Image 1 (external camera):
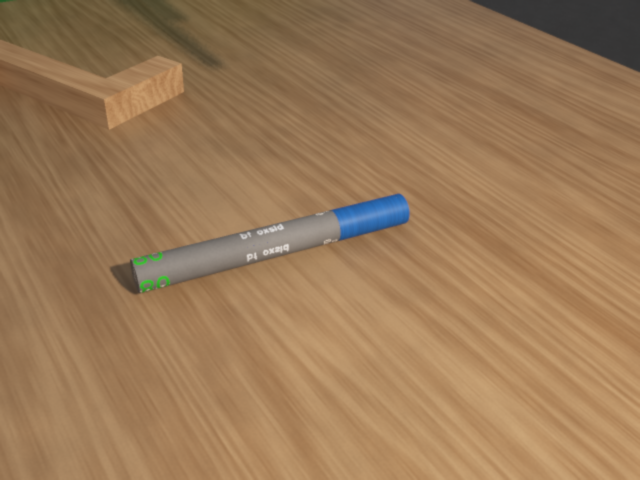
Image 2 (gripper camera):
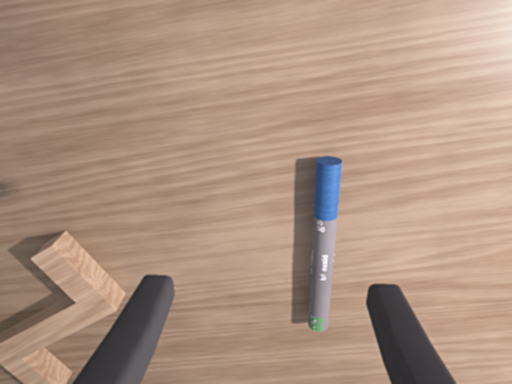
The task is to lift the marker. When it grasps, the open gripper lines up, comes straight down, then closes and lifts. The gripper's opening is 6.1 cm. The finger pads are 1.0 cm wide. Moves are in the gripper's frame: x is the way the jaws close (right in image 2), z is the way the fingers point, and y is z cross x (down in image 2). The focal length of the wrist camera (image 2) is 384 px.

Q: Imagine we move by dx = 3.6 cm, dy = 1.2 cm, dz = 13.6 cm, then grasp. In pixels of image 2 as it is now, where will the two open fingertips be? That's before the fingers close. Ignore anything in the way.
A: (281, 166) and (377, 168)

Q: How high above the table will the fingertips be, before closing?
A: 0.9 cm

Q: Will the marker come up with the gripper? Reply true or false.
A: true

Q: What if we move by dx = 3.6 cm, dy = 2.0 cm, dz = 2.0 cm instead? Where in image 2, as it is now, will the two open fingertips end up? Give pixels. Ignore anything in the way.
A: (283, 297) and (444, 304)

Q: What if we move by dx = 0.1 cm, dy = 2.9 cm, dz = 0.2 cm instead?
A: (186, 349) and (358, 358)

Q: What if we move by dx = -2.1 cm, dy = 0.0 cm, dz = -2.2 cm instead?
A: (79, 337) and (304, 347)

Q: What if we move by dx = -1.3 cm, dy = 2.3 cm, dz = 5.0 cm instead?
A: (176, 253) and (308, 258)

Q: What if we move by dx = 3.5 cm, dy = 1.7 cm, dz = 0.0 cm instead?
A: (280, 331) and (466, 339)

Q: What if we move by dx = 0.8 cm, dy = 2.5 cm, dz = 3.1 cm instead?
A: (217, 285) and (363, 291)

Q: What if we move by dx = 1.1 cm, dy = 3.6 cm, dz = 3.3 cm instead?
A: (225, 304) and (366, 310)

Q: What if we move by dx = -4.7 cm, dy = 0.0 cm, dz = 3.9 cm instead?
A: (85, 221) and (231, 226)
